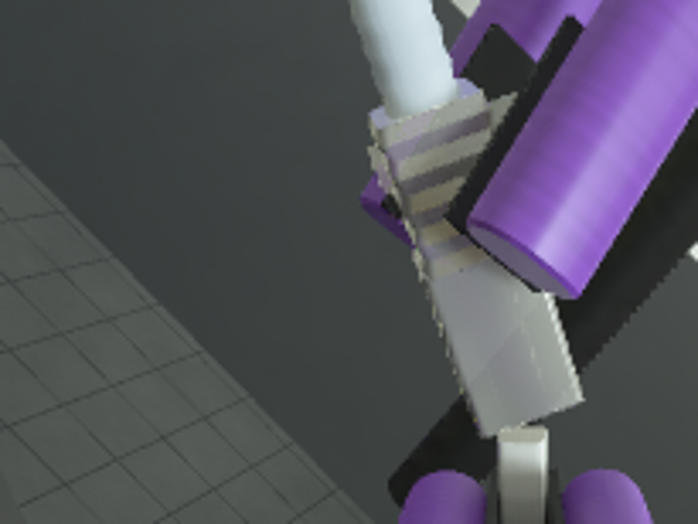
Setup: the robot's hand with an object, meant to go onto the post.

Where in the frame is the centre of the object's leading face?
(522, 400)
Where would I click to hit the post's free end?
(521, 434)
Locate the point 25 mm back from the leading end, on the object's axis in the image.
(466, 233)
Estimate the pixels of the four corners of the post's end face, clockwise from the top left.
(501, 426), (546, 426), (543, 443), (496, 443)
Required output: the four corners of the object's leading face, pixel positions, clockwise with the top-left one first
(464, 399), (560, 363), (585, 402), (482, 441)
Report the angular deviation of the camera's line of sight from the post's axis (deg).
69
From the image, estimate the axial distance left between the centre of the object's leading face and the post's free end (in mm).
2.4
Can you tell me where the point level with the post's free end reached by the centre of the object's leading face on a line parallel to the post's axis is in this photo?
(523, 416)
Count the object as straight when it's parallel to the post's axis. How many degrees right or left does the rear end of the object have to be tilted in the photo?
15° right.
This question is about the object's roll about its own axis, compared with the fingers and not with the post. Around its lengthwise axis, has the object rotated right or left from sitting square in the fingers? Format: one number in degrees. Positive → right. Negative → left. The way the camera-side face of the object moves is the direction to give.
-20
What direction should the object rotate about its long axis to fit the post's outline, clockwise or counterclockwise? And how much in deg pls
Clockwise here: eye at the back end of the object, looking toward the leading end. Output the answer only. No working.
17° clockwise
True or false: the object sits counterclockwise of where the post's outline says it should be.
True.
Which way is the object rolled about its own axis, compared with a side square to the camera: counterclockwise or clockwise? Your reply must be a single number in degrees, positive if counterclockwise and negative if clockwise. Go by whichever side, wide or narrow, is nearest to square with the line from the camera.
4
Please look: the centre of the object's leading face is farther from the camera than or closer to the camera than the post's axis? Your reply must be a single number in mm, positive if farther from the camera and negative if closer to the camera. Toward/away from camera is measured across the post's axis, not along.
6.8
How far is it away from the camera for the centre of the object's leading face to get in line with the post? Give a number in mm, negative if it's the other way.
-6.8
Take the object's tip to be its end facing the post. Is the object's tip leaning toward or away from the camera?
It's leaning away from the camera.
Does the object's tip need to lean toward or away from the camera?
It needs to lean toward the camera.
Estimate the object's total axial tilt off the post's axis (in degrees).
16
